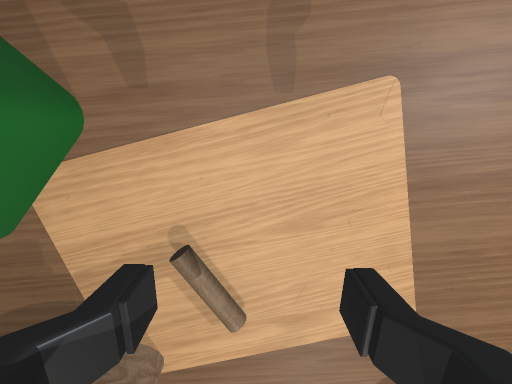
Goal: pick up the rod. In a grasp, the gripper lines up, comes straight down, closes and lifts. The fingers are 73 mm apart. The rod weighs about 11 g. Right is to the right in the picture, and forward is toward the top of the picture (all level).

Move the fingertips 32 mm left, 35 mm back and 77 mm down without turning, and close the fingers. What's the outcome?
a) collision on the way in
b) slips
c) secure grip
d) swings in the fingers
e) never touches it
c
